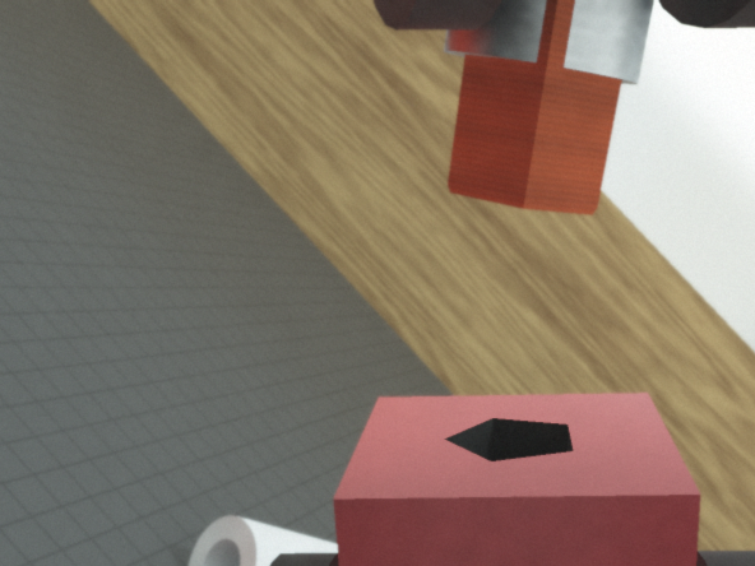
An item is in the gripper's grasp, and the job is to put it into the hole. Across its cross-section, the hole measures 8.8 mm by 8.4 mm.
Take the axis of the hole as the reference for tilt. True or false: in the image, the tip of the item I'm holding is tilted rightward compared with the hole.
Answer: False
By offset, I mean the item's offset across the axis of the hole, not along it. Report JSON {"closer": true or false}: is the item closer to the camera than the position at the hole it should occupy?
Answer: {"closer": true}
